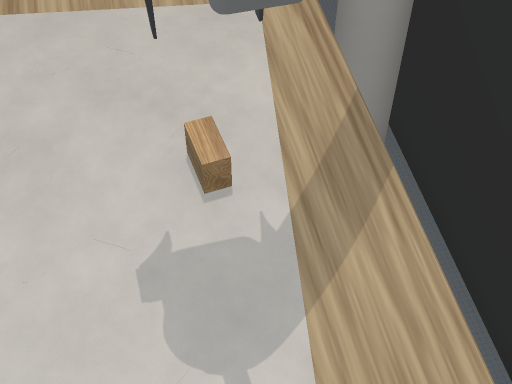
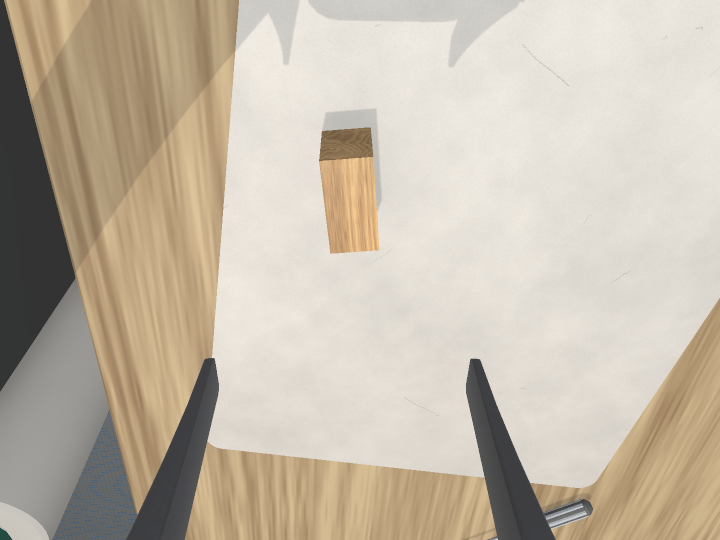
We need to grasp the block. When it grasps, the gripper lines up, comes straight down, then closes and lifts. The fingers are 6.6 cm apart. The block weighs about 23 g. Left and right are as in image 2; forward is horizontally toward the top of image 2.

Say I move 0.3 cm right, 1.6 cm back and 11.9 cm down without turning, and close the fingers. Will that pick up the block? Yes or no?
No

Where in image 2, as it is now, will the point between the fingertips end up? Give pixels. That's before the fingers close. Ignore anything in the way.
[351, 210]

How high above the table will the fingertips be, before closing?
3.9 cm
